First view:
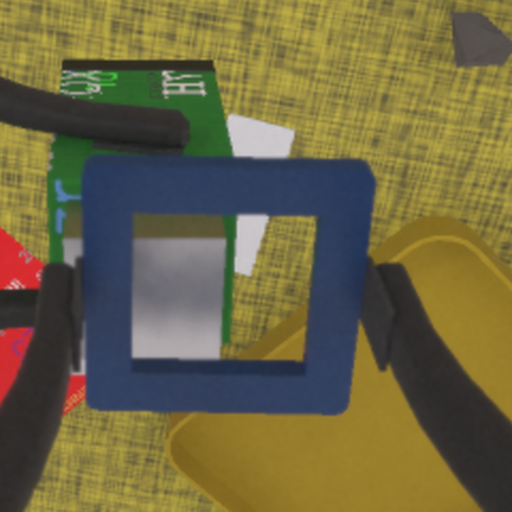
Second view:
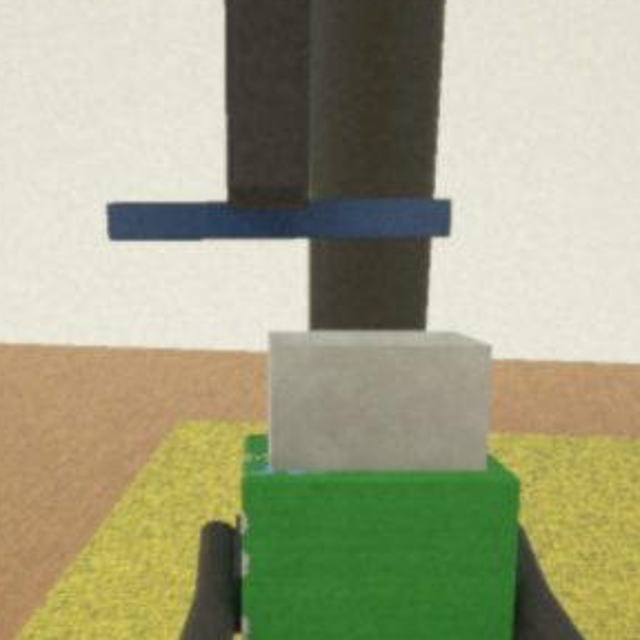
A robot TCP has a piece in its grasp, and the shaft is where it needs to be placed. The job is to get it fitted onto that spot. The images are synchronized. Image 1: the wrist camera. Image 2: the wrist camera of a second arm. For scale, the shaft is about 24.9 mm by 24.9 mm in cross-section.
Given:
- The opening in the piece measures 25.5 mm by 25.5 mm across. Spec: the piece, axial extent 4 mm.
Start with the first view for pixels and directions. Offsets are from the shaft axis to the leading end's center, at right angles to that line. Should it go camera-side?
No.

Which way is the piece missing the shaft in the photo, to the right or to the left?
It's missing it to the right.

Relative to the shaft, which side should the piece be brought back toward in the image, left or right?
Left

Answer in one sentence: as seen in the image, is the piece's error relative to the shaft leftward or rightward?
Its error is rightward.

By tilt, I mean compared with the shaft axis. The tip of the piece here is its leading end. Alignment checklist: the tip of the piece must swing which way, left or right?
left
